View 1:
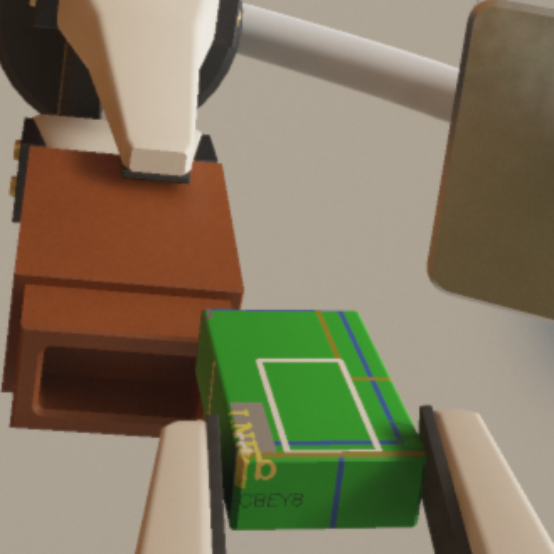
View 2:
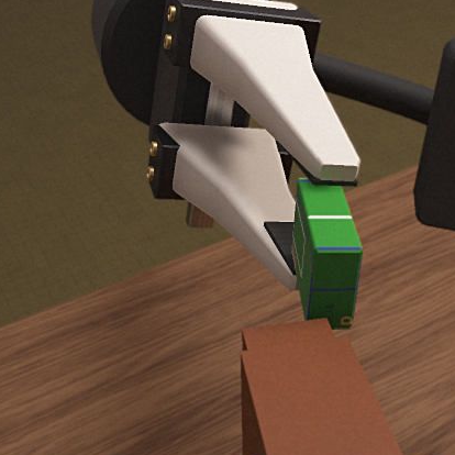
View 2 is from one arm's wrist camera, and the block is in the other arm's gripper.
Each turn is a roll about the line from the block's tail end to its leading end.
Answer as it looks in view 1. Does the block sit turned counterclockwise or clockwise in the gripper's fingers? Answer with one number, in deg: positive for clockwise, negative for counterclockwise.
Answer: 8
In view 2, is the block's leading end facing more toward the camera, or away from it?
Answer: toward
